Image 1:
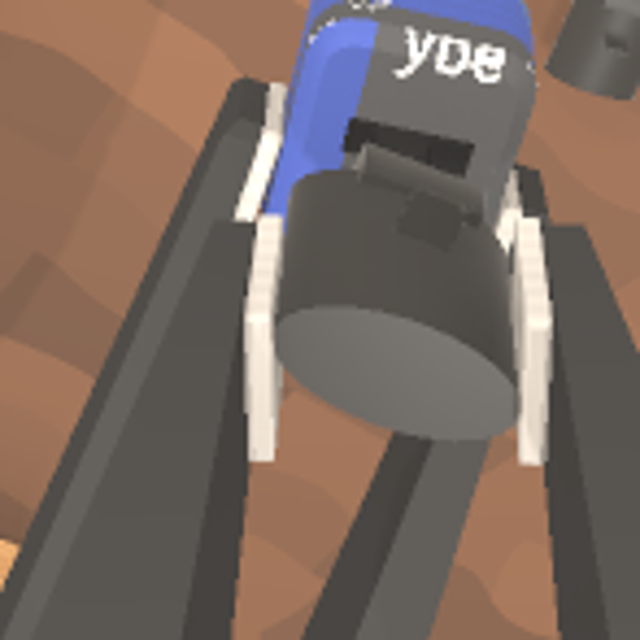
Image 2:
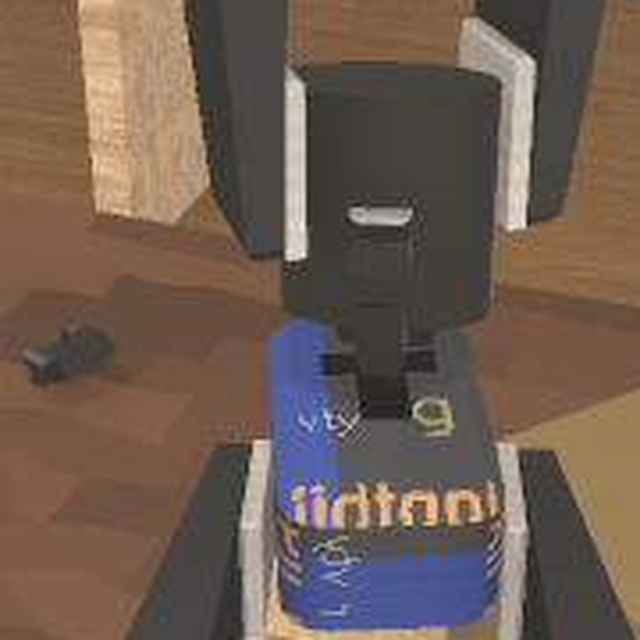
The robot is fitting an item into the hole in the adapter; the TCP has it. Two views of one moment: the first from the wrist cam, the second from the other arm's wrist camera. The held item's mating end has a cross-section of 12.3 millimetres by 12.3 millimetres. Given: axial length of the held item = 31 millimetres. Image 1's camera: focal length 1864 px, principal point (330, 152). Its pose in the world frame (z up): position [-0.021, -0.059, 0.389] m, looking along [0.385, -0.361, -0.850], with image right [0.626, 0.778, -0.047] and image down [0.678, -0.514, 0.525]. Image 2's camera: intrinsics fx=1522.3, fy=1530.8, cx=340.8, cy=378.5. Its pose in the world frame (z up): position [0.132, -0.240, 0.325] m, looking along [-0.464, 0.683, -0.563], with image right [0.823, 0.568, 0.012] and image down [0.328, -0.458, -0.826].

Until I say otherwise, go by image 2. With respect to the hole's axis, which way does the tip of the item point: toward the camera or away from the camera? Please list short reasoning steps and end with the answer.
If it were straight, the item would be seen about 56° from end-on
It's seen about 61° from end-on
Its rear end leans 61 - 56 = 5° away from the camera, so its tip points toward the camera
Answer: Toward
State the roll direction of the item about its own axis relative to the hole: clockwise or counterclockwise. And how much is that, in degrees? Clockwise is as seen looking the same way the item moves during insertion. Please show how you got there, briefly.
Across its tip, its midline runs from (339, 352) to (428, 356)
Matched to the hole, that would run from (339, 355) to (427, 352)
So it's rolled about 10° clockwise
Answer: 10 degrees clockwise
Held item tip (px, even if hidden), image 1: (398, 202)
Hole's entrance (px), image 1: (397, 182)
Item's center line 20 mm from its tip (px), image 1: (397, 308)
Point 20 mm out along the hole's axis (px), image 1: (393, 300)
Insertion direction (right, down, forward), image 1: [0.05, -0.53, 0.84]
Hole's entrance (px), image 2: (381, 385)
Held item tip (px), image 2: (383, 354)
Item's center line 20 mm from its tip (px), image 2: (385, 181)
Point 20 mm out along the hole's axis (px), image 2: (387, 224)
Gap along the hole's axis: 3.9 mm
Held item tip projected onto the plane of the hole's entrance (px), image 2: (382, 383)
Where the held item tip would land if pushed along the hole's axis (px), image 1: (399, 181)
